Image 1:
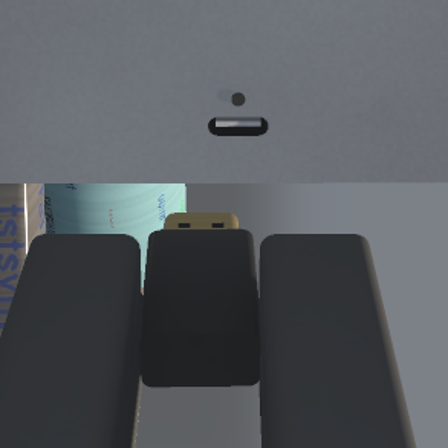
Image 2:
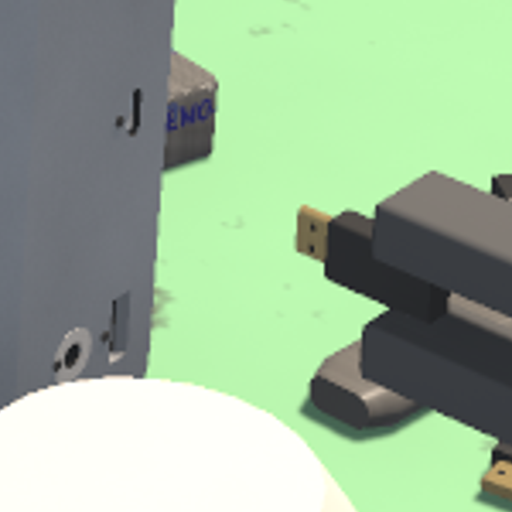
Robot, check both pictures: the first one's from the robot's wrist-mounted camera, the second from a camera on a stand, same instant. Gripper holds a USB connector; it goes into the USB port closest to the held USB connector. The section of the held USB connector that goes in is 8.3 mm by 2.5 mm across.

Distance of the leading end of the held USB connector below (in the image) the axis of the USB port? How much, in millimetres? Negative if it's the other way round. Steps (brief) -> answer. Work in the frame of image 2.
Tip at (300, 227), USB port at (134, 112)
Gap along the axis ≈ 37.0 mm
Pushed straight in, it lands at (115, 147)
Its miss has a component of 39.5 px toward the bottom of the picture
Scale that way ≈ 6.07 px/mm
Offset = 39.5 / 6.07 = 6.5 mm
Answer: 6.5
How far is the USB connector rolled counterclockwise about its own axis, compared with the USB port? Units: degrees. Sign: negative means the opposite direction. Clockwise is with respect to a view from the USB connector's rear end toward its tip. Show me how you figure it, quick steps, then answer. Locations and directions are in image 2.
Across its tip, its midline runs from (298, 250) to (301, 205)
Matched to the USB port, that would run from (298, 250) to (301, 205)
So it's rolled about 0°
Answer: 0
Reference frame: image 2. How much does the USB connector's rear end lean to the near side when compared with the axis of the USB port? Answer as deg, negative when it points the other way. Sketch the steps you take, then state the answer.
If it were straight, the USB connector would be seen about 62° from end-on
It's seen about 60° from end-on
Its rear end leans 62 - 60 = 2° to the near side, so its tip points to the far side
Answer: 2
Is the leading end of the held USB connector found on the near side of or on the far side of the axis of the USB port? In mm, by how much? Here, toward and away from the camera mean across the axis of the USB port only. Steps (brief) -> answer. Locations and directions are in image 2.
Image 2: tip at (300, 227), USB port at (134, 112)
Image 1: tip at (201, 221), USB port at (238, 126)
Let g be the gap along the axis, d the offset away from image 2's camera, and s the offset downward in image 2
s ≈ 6.5 mm
In image 2 it looks 31.0 mm out along the axis: 0.86 g + 0.51 d = 31.0
In image 1 it looks -4.5 mm across the axis (right is positive): -0.58 d - 0.82 s = -4.5
Solving: g = 36.9 mm, d = -1.4 mm
Answer: 1.4 mm to the near side
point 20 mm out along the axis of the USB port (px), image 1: (240, 189)
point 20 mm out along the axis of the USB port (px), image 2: (233, 154)
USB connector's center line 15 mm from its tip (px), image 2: (377, 261)
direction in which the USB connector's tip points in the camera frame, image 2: [-0.71, -0.26, 0.66]
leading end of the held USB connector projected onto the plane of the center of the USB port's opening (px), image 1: (205, 96)
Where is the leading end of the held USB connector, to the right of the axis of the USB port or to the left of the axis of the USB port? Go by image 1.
left
